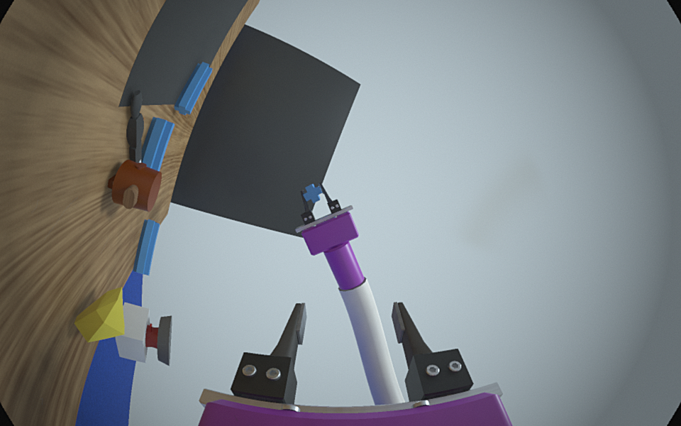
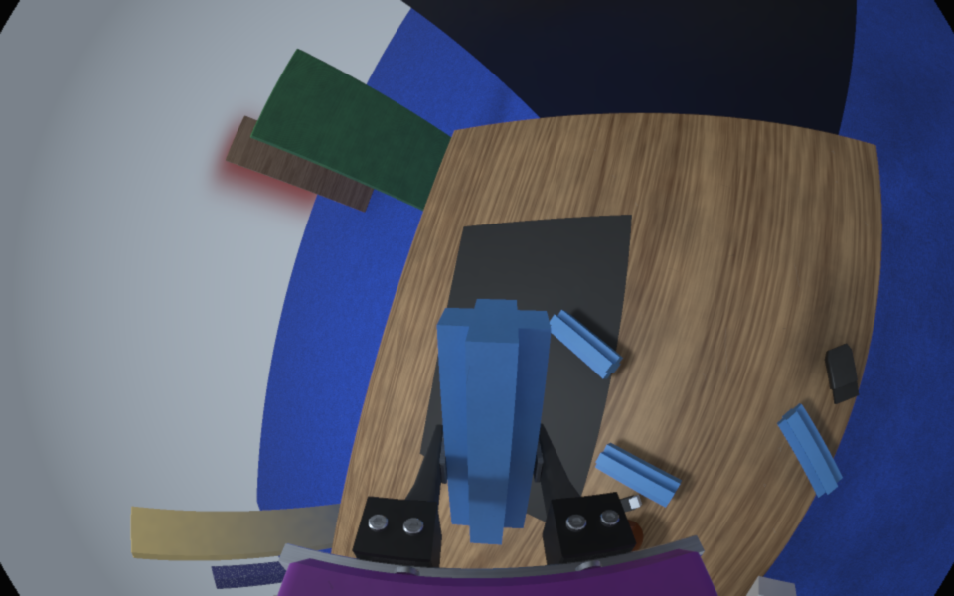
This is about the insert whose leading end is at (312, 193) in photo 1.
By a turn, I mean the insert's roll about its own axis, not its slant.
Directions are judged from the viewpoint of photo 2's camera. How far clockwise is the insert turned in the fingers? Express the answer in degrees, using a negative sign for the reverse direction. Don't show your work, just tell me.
+5
